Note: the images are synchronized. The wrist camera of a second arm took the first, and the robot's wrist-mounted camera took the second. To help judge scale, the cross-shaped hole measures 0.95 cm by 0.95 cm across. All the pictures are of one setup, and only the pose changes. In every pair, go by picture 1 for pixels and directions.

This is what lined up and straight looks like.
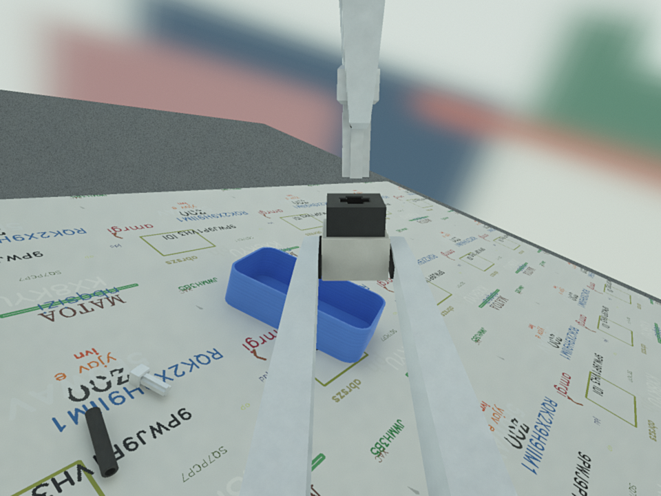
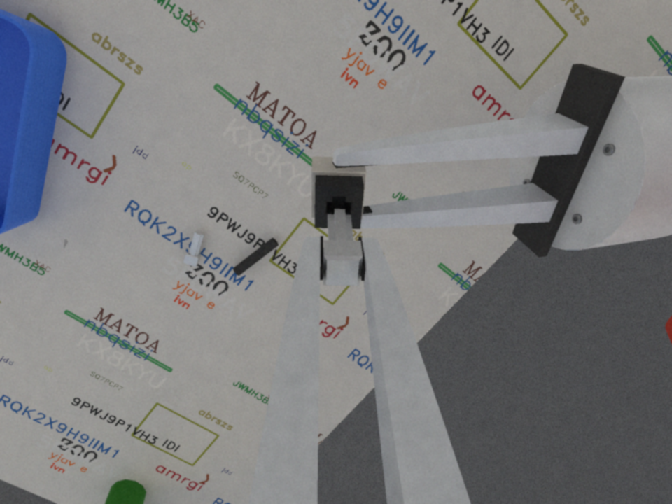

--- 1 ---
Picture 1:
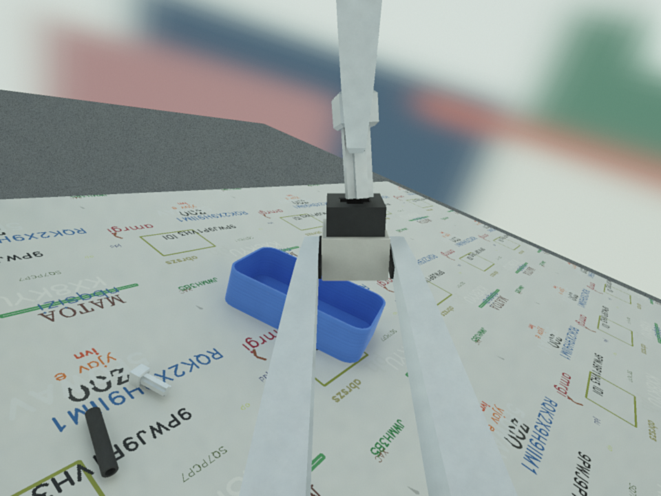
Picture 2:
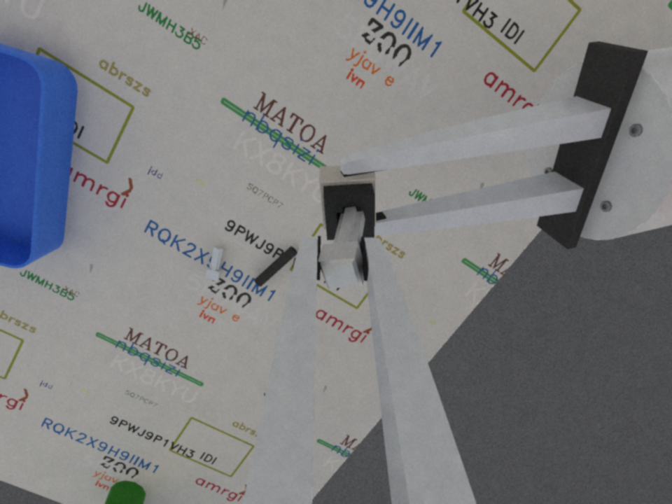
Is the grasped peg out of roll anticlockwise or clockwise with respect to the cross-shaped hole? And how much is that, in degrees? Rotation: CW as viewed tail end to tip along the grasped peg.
11° anticlockwise

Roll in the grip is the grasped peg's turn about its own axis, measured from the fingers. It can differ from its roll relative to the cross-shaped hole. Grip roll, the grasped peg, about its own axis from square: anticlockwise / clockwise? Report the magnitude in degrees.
17° anticlockwise

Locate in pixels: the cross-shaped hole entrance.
[354, 199]

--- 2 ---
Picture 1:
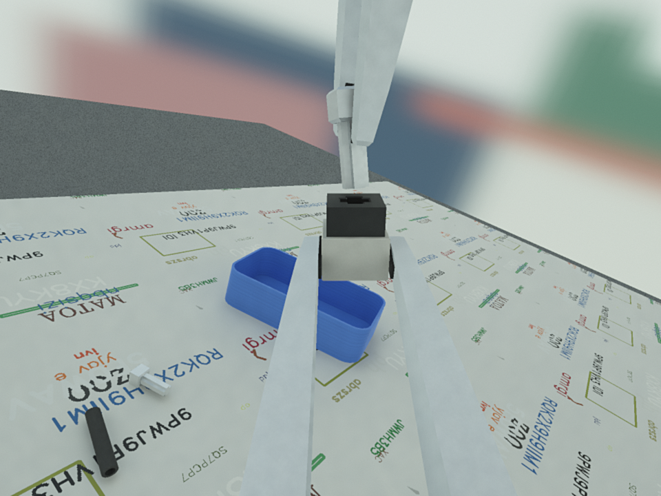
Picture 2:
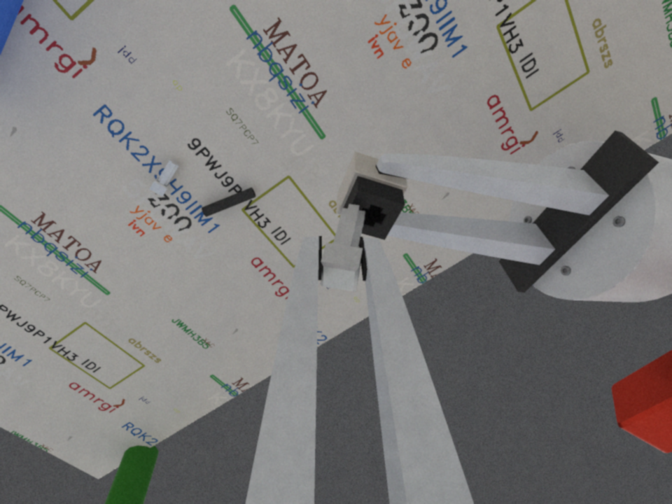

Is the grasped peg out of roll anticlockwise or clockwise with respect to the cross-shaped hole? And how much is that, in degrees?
17° anticlockwise

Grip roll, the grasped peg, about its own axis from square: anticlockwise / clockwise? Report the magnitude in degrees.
0°

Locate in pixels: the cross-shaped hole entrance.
[354, 199]

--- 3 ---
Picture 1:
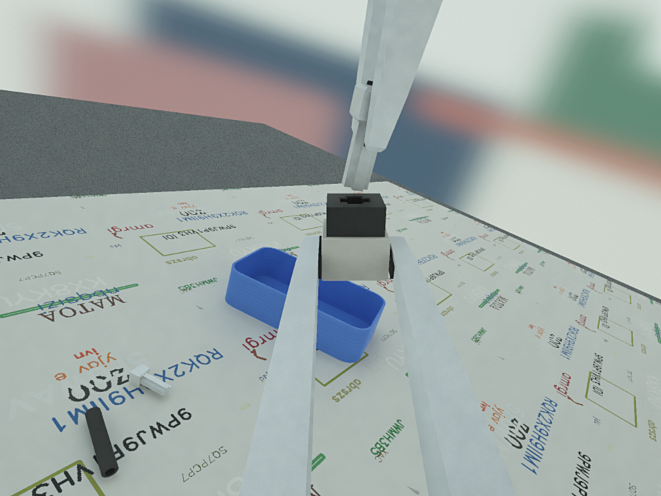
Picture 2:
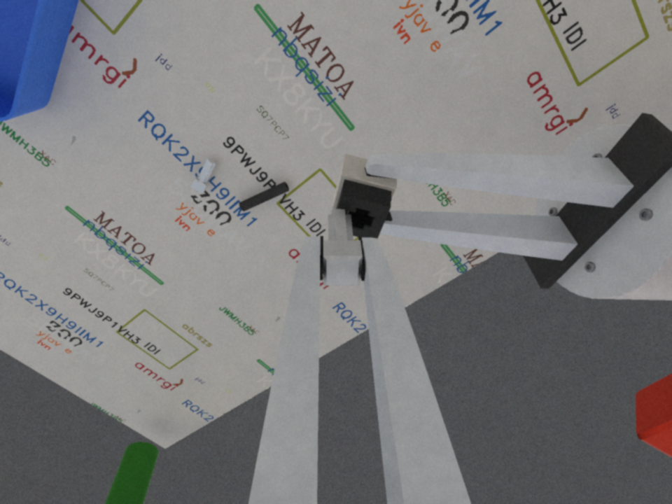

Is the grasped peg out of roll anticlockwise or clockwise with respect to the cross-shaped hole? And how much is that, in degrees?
12° anticlockwise

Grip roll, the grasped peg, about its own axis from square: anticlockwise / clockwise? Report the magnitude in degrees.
1° anticlockwise

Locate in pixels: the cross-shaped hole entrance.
[354, 199]
